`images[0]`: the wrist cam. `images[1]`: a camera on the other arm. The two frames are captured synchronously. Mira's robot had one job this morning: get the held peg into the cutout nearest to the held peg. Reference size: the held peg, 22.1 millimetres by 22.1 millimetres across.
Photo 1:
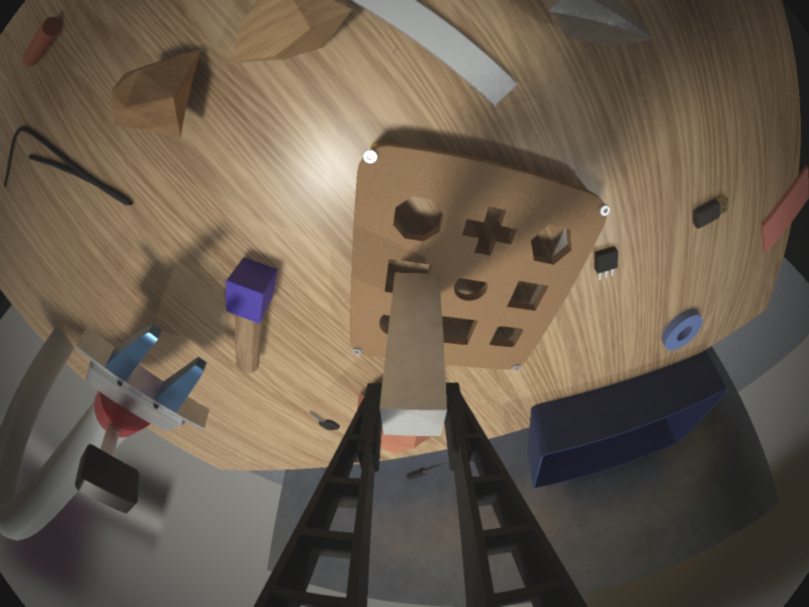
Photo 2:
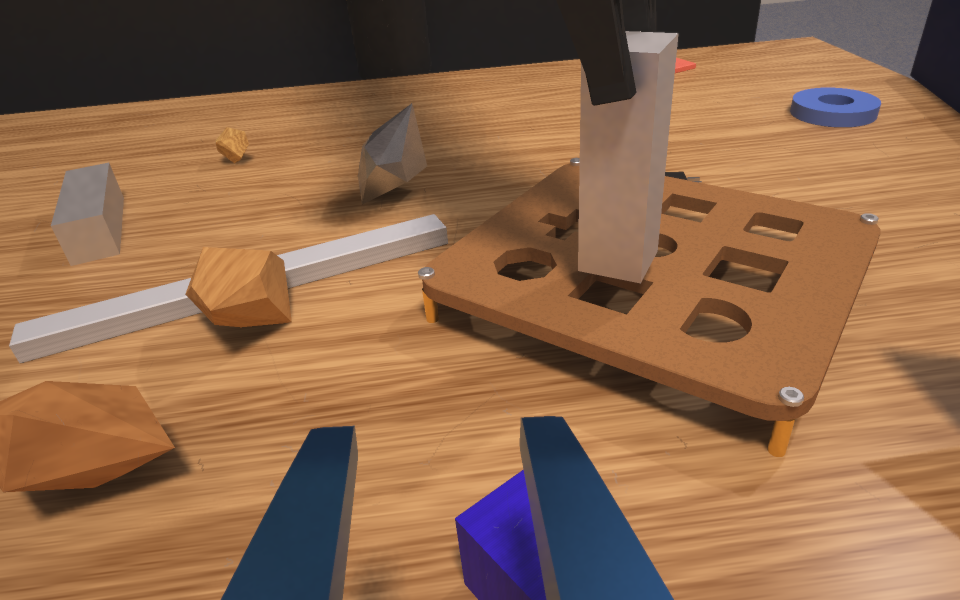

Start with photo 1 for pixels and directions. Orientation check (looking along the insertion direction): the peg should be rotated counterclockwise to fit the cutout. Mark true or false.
False
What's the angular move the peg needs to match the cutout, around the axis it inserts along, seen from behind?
8 degrees clockwise
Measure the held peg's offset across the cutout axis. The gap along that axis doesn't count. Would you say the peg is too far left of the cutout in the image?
No
